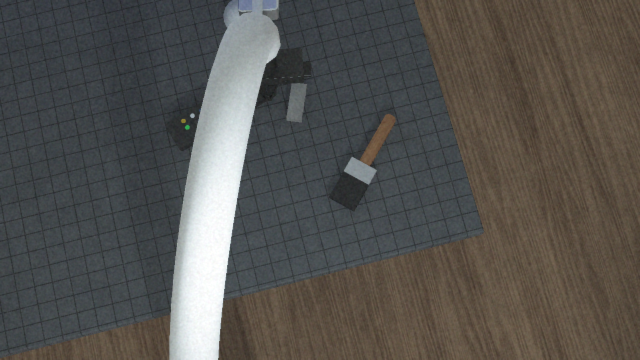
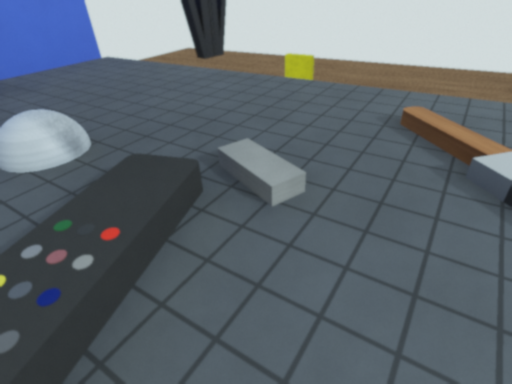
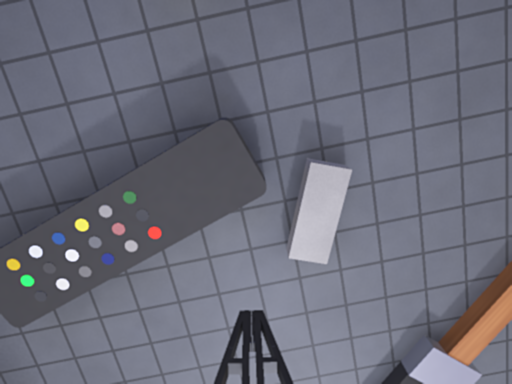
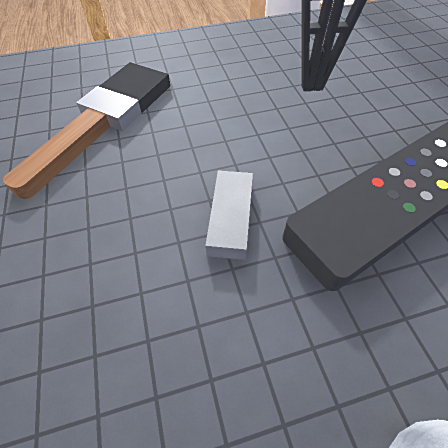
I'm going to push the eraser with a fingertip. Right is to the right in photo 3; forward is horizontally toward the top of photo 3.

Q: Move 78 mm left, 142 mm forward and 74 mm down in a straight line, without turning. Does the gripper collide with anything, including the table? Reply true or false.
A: false
